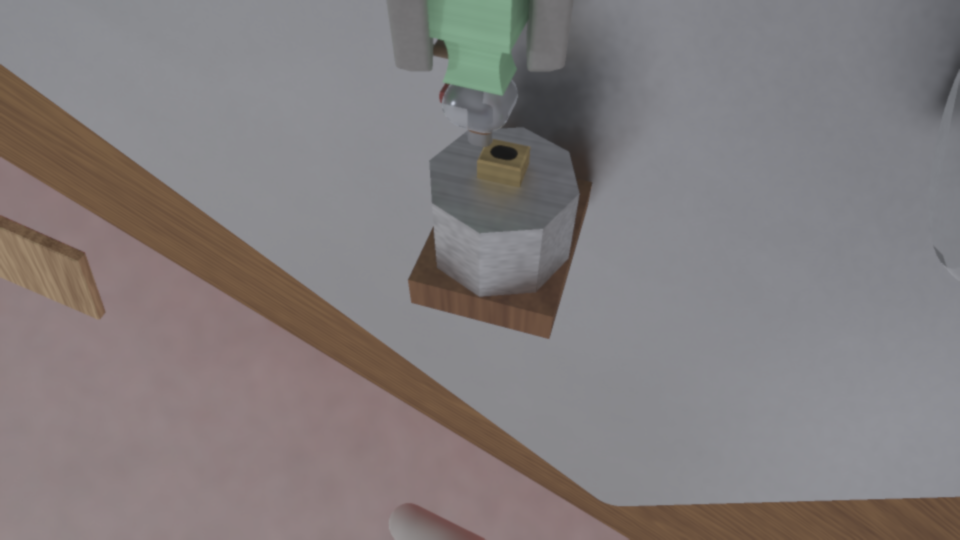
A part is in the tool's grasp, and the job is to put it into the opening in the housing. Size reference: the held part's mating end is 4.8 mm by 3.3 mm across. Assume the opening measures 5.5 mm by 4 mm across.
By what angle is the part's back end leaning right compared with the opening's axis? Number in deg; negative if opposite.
0
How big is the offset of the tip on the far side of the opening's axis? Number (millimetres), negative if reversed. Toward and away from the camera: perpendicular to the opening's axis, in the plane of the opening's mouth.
0.7
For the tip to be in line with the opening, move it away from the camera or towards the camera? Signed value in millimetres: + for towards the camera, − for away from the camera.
0.7
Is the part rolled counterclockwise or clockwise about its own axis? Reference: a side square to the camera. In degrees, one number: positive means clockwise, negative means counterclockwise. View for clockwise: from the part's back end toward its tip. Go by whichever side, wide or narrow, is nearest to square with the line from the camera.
20
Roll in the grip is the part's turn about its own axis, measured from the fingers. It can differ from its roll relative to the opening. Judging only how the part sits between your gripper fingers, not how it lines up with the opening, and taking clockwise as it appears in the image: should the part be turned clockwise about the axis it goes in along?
No
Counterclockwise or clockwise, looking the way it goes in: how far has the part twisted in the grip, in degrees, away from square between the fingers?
clockwise, 20 degrees
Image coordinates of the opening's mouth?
[504, 152]
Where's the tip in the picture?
[480, 140]
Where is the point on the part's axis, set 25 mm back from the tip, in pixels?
[480, 23]
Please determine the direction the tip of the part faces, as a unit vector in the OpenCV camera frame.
[0.00, 0.61, 0.79]
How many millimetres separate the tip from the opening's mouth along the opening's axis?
2.4 mm
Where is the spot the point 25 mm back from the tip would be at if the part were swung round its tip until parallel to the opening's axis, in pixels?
[480, 23]
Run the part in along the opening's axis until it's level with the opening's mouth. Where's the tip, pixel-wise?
[480, 149]
